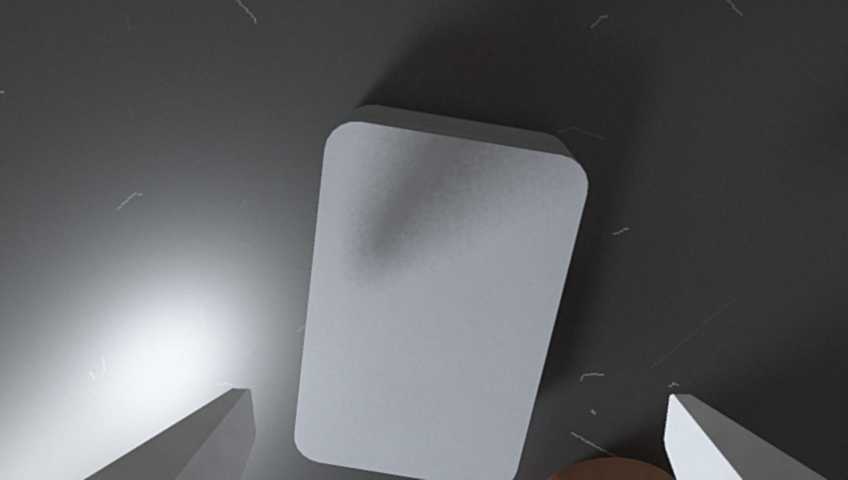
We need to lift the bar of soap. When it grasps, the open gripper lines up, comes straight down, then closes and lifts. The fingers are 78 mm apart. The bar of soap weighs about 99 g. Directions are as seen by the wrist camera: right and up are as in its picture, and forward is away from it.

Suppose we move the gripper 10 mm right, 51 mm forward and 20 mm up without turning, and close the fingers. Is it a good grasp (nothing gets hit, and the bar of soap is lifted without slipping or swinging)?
No.

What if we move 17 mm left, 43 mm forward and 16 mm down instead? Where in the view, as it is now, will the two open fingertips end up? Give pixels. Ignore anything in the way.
(232, 429) and (537, 434)

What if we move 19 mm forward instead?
(276, 388) and (634, 393)
